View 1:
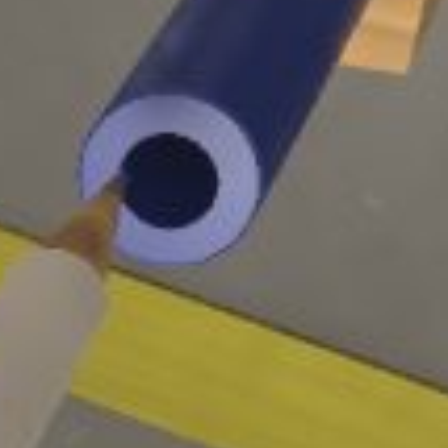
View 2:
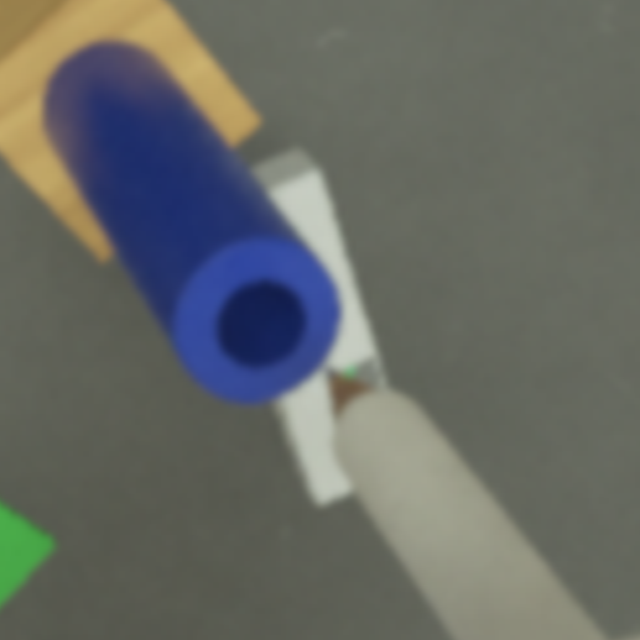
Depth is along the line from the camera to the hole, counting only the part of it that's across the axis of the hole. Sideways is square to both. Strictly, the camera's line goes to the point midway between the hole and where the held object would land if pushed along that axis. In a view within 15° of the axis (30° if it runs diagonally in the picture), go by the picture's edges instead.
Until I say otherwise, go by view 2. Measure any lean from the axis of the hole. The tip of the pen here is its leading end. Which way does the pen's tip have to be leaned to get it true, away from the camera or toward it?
Toward
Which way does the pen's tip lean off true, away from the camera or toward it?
Away
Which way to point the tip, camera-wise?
Toward the camera.
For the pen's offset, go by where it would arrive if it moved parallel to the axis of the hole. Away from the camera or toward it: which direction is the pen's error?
Away from the camera.
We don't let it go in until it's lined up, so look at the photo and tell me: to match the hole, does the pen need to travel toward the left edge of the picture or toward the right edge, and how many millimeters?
Toward the left edge, 2.8 mm
